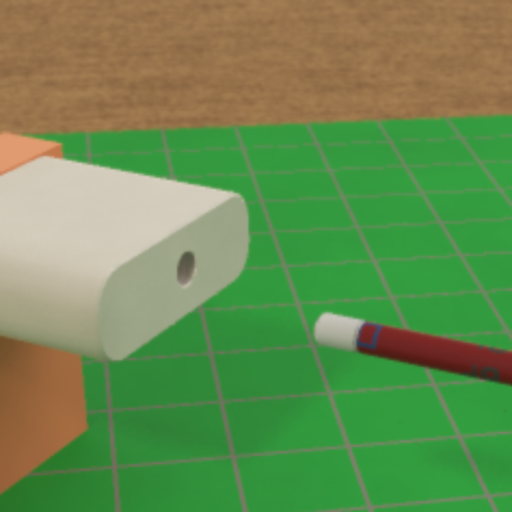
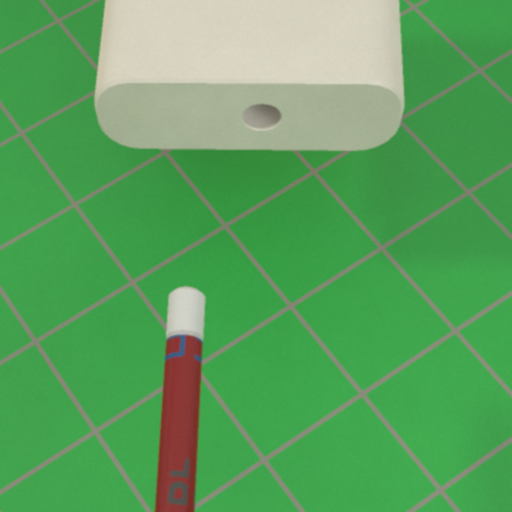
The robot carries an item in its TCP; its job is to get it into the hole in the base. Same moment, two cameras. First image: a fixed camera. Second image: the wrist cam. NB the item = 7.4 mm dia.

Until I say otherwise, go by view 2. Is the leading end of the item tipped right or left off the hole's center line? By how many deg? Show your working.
Leading end at (187, 293)
30 mm back along its center line: (179, 432)
If it were straight, that would be at (179, 433)
The difference has a component of 0.0 px right
At about 5.27 px/mm, that's 0.0 / 5.27 = 0.0 mm
Its rear end leans asin(0.0 / 30) = 0° that way
Answer: 0 deg

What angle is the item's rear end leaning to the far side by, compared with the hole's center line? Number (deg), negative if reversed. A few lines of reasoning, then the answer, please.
If it were straight, the item would be seen about 63° from end-on
It's seen about 62° from end-on
Its rear end leans 63 - 62 = 1° to the near side, so its leading end points to the far side
Answer: -1

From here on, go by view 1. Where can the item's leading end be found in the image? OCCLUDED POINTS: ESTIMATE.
(319, 328)

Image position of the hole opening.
(186, 268)

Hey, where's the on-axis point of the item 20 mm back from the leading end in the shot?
(400, 345)

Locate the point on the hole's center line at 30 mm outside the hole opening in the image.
(296, 292)

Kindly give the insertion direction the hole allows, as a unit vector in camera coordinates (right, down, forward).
[-0.92, -0.22, 0.34]

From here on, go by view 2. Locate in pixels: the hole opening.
(261, 117)

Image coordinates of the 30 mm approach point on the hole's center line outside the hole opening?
(258, 235)

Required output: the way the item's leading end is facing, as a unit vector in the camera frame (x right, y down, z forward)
[0.04, -0.92, 0.40]

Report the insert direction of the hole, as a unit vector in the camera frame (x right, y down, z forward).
[0.04, -0.92, 0.38]

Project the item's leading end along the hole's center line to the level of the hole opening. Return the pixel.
(197, 117)

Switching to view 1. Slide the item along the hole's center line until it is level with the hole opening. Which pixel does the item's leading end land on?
(154, 291)
